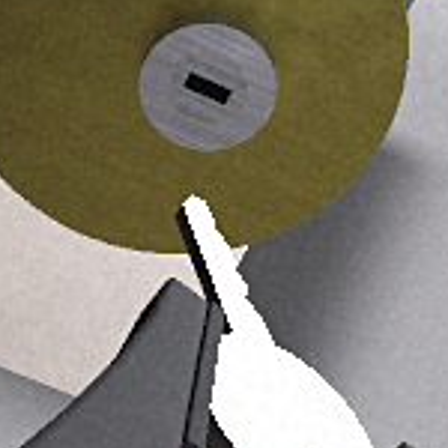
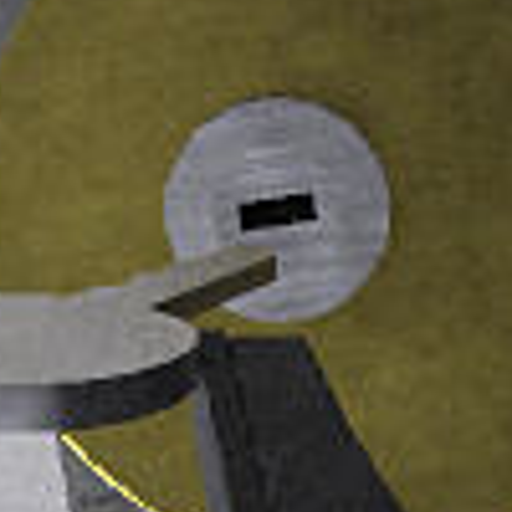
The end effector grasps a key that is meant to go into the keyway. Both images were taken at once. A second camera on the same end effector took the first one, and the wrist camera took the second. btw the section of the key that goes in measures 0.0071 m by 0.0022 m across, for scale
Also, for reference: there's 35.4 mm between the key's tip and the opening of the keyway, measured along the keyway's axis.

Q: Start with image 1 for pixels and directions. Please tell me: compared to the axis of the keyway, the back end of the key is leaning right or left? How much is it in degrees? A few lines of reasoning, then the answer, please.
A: Tip at (192,203)
30 mm back along its center line: (254,357)
If it were straight, that would be at (184,320)
The difference has a component of 73.6 px right
At about 8.07 px/mm, that's 73.6 / 8.07 = 9.1 mm
Its back end leans asin(9.1 / 30) = 18° that way, so its tip points left
=> 18° right
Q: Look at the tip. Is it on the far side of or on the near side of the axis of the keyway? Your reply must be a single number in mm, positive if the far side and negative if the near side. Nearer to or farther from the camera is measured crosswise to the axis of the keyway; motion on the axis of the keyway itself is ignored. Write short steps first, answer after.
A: Tip at (192,203), keyway at (207,88)
Gap along the axis ≈ 35.4 mm
Pushed straight in, it lands at (200,102)
Its miss has a component of 14.8 px to the far side
Scale that way ≈ 5.55 px/mm
Offset = 14.8 / 5.55 = 2.7 mm
=> 2.7
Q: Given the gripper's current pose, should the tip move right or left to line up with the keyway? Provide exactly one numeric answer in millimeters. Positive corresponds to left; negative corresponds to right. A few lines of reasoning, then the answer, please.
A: Tip at (192,203), keyway at (207,88)
Gap along the axis ≈ 35.4 mm
Pushed straight in, it lands at (200,102)
Its miss has a component of 5.9 px left
Scale that way ≈ 6.06 px/mm
Offset = 5.9 / 6.06 = 1.0 mm
=> -1.0
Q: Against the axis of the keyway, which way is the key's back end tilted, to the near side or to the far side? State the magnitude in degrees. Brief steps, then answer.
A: Tip at (192,203)
30 mm back along its center line: (254,357)
If it were straight, that would be at (184,320)
The difference has a component of 41.8 px to the far side
At about 6.69 px/mm, that's 41.8 / 6.69 = 6.2 mm
Its back end leans asin(6.2 / 30) = 12° that way, so its tip points to the near side
=> 12° to the far side
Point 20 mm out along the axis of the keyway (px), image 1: (204,140)
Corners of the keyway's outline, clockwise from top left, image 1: (190,71), (232,90), (225,105), (182,86)
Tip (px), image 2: (252,257)
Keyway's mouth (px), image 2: (277,211)
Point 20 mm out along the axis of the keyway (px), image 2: (267,252)
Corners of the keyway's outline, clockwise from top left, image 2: (236,203), (312,191), (317,220), (241,231)
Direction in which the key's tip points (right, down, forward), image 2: [0.51, -0.11, 0.85]
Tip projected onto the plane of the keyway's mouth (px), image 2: (271,184)
